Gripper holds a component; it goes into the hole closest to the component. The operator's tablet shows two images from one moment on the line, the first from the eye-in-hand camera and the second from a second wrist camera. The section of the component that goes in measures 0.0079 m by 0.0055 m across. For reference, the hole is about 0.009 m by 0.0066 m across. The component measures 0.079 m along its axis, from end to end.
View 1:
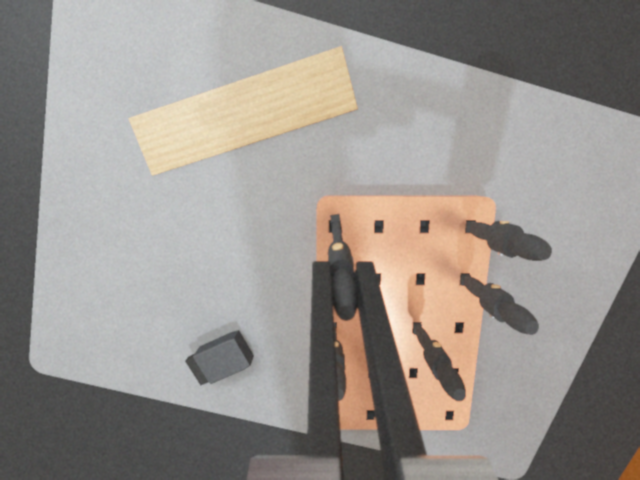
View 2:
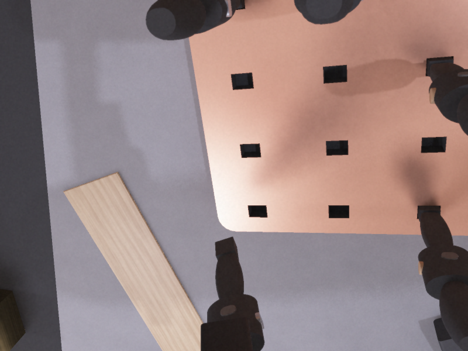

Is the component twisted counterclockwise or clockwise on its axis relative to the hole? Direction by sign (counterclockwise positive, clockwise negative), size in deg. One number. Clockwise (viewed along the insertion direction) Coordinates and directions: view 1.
11
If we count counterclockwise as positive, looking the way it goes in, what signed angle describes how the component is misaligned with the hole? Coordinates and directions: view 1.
11°
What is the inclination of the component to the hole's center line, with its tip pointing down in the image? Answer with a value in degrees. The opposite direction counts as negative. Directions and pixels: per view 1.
-17
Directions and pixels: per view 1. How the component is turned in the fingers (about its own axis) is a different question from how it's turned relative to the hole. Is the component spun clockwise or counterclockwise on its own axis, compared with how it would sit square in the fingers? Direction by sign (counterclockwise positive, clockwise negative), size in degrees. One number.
11
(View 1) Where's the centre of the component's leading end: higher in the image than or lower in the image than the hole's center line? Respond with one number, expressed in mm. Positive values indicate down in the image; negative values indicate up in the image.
-8.4
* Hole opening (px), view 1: [333, 226]
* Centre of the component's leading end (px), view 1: [335, 220]
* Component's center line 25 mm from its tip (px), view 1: [338, 240]
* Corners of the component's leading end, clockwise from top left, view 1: [330, 214], [339, 213], [341, 225], [332, 226]
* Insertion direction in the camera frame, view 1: [0.00, -0.23, 0.97]
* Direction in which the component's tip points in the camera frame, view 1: [0.00, -0.51, 0.86]
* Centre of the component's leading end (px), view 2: [226, 244]
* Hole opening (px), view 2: [257, 211]
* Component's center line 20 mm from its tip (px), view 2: [228, 273]
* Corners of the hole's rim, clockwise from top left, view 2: [247, 205], [266, 205], [267, 217], [249, 217]
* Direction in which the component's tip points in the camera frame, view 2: [-0.07, -0.40, 0.91]
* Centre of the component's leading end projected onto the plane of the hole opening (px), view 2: [240, 210]
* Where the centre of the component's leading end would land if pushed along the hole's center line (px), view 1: [333, 214]
